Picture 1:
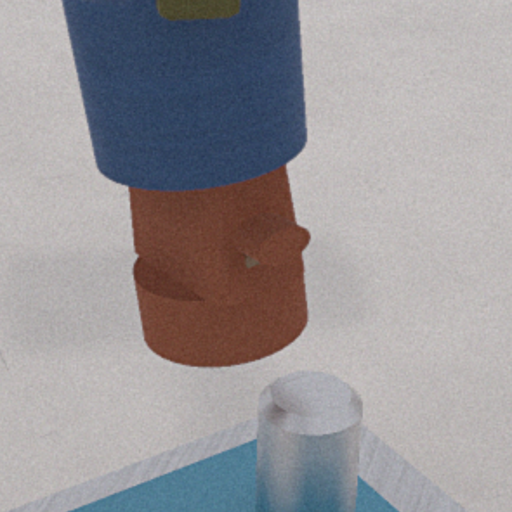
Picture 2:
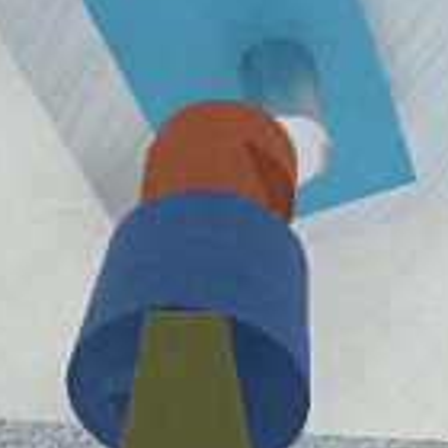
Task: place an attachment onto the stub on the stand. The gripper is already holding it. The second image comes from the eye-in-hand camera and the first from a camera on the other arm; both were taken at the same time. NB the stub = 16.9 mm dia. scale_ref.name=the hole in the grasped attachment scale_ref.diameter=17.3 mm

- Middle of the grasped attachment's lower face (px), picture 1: (225, 324)
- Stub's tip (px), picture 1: (311, 393)
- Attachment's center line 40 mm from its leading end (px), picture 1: (193, 87)
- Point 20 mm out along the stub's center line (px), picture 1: (316, 285)
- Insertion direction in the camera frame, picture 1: [-0.03, 0.88, 0.48]
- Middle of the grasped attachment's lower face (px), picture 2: (223, 162)
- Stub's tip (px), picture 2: (287, 158)
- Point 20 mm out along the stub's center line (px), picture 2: (296, 227)
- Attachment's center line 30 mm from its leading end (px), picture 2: (206, 269)
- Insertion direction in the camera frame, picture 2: [-0.01, -0.68, 0.73]
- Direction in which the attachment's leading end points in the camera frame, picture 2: [0.11, -0.63, 0.77]
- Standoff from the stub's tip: 10 mm
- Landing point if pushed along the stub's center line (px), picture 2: (221, 129)
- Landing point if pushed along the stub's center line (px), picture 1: (225, 376)
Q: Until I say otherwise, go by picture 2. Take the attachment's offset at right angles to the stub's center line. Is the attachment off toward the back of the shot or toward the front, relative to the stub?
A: Toward the front
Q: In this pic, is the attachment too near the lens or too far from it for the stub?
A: Too near
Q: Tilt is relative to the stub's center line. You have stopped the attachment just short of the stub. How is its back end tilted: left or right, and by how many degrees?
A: Left, 6.4°
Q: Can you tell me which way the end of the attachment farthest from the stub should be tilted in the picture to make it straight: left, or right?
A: Right
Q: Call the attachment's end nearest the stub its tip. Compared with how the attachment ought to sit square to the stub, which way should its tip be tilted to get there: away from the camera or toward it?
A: Toward it
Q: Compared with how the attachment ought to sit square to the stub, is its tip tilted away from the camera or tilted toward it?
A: Away from the camera
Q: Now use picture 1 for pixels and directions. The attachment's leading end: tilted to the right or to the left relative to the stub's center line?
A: Right
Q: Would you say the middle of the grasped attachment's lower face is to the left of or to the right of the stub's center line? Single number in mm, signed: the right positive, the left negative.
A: -14
